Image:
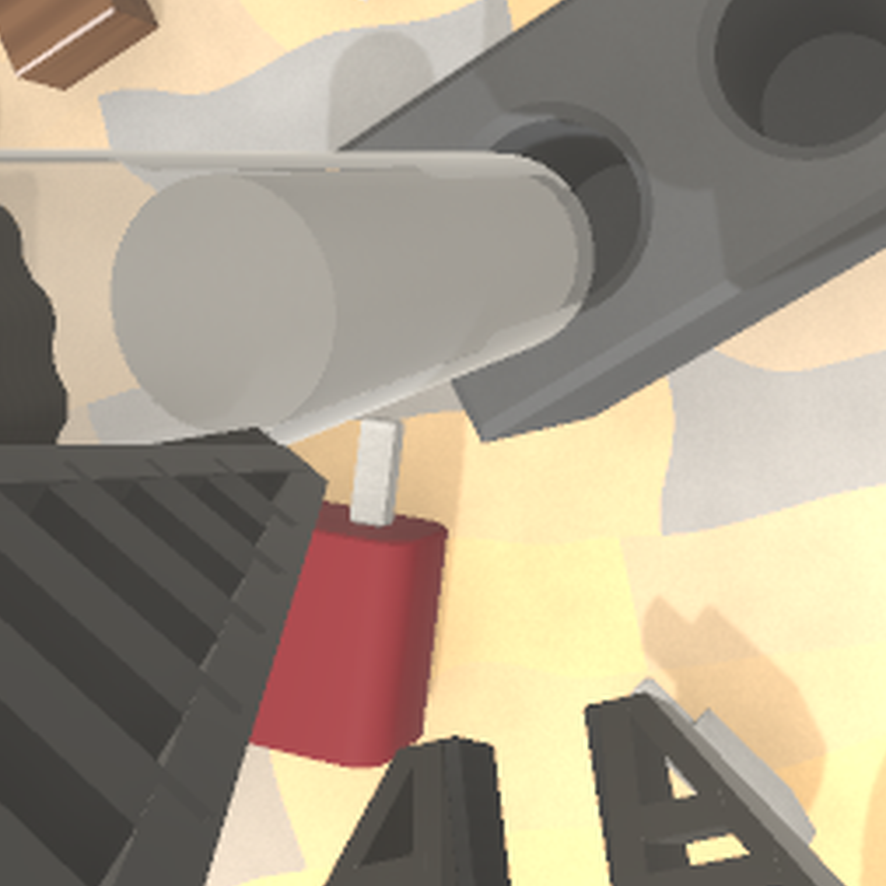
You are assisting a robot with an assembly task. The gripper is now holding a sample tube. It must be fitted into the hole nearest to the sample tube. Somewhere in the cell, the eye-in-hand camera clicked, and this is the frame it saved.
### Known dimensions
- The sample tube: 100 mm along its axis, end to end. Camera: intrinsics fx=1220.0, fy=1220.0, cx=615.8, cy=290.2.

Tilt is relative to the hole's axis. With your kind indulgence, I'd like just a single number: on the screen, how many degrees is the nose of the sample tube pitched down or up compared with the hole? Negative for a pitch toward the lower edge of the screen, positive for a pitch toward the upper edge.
+8.4°

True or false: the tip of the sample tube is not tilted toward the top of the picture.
False

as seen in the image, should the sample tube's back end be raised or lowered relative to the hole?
it should be raised.

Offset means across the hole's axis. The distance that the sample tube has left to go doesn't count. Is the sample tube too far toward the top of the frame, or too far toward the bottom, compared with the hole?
Too far toward the bottom

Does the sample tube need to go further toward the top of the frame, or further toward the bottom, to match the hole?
Further toward the top

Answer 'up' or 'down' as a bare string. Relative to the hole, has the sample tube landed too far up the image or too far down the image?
down
